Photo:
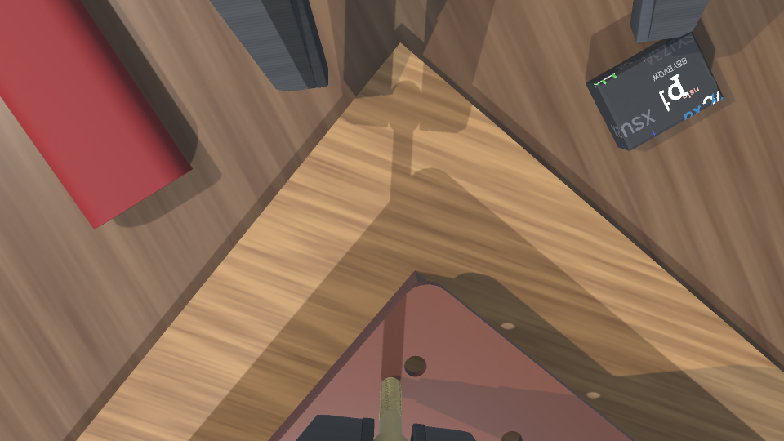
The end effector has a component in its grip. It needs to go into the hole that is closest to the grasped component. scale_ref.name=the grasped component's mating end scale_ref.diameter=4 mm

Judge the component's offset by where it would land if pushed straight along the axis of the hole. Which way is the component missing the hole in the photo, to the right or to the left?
It's missing it to the left.
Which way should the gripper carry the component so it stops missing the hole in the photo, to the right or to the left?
It should carry it to the right.
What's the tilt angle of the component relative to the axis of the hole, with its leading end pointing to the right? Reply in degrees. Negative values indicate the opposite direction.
2
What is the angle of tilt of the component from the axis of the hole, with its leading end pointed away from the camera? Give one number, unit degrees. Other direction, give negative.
0
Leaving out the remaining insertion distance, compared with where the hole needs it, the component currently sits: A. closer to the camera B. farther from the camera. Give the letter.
B
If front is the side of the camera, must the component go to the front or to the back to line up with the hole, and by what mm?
To the front, 3.0 mm.
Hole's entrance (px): (415, 366)
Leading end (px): (390, 386)
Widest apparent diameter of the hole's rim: 22 px
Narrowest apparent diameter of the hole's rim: 21 px
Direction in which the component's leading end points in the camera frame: [0.00, -0.20, 0.98]
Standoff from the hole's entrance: 1.1 mm
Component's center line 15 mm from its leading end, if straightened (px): (393, 423)
